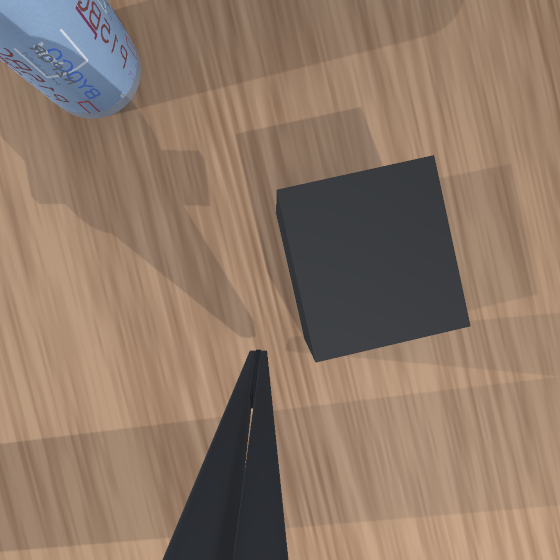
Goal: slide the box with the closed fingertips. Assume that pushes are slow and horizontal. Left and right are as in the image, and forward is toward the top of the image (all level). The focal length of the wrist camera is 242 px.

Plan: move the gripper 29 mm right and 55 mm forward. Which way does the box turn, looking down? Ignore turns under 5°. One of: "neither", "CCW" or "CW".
CW

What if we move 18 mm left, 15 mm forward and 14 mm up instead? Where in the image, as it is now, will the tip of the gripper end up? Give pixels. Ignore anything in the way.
(225, 337)
